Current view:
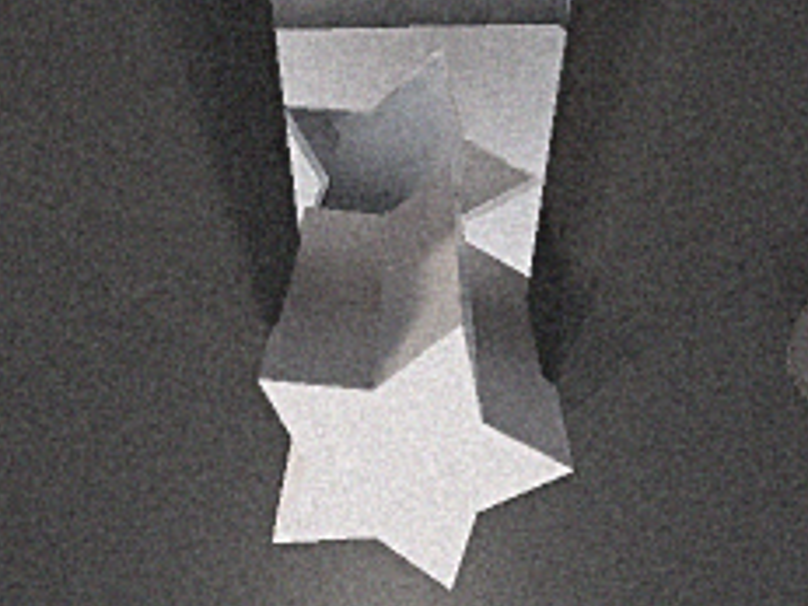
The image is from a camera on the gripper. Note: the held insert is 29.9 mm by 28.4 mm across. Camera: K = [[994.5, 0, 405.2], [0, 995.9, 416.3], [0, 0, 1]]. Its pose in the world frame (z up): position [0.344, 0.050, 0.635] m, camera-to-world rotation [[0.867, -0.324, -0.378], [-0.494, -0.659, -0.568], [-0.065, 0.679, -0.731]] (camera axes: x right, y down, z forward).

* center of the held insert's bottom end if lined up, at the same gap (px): [388, 276]
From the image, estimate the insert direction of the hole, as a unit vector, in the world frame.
[0.00, 0.00, -1.00]
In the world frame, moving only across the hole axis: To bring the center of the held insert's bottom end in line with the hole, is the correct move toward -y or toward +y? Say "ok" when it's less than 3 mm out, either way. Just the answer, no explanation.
ok
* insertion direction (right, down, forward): [0.06, -0.68, 0.73]
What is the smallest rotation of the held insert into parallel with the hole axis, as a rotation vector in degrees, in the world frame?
[7, -7, 0]
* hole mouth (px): [400, 182]
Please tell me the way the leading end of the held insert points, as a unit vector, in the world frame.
[-0.13, -0.13, -0.98]
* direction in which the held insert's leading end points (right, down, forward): [0.02, -0.54, 0.84]
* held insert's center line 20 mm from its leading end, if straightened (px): [397, 380]
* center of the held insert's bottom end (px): [408, 277]
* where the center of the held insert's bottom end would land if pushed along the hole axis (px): [418, 183]
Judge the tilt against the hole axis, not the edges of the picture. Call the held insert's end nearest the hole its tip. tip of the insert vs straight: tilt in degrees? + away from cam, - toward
+10°
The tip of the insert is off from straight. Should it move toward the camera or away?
toward
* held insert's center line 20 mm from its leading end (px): [406, 354]
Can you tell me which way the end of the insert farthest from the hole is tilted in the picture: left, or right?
Right
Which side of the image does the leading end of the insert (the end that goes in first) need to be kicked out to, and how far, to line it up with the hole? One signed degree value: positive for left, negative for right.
-2°
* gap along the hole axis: 23.4 mm
